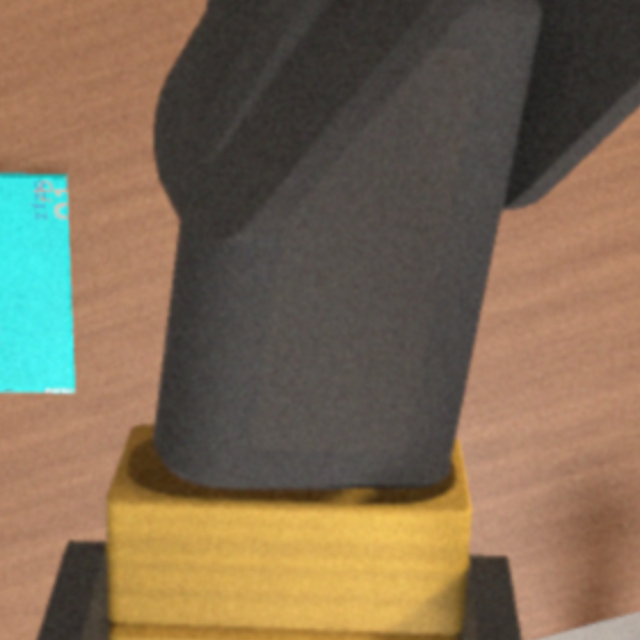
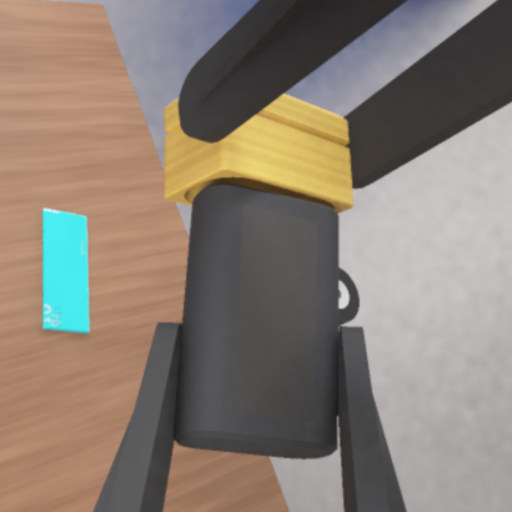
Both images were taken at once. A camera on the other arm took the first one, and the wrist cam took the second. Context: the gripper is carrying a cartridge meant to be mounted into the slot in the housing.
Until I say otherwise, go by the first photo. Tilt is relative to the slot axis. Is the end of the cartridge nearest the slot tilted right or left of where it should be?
left
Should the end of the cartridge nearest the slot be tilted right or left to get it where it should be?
right
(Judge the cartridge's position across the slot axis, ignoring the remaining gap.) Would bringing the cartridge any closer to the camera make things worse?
Yes
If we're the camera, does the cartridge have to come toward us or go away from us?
away from us
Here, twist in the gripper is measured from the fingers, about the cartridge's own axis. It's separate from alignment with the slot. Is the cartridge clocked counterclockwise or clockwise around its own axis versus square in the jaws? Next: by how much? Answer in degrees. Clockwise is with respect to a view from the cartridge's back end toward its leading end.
24° clockwise
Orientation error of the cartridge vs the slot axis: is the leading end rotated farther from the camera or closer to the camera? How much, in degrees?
1° farther
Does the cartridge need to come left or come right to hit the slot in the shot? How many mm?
Left, 1.1 mm
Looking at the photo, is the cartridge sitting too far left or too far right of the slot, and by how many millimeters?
Too far right, 1.1 mm
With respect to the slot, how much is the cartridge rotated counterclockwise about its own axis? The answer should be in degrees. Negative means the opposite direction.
17
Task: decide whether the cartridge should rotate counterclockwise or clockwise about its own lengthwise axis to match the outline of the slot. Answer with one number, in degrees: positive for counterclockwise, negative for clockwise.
-17
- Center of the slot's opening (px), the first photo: x=292, y=465
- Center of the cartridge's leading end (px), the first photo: x=301, y=460
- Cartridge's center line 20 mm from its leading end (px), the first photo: x=329, y=291
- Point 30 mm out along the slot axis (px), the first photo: x=299, y=208
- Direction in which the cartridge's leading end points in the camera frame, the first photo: [-0.15, 0.92, 0.36]
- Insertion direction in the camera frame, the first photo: [-0.03, 0.94, 0.34]
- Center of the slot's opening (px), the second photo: x=261, y=203
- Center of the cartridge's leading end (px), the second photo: x=267, y=206
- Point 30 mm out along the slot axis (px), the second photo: x=266, y=332
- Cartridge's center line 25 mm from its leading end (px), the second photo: x=262, y=312
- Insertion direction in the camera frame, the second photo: [-0.05, -0.95, 0.31]
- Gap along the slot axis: 2.0 mm
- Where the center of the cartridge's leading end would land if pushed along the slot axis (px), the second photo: x=266, y=198
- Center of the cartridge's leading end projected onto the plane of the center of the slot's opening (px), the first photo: x=301, y=476
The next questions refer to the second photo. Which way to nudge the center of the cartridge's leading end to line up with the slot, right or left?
Left
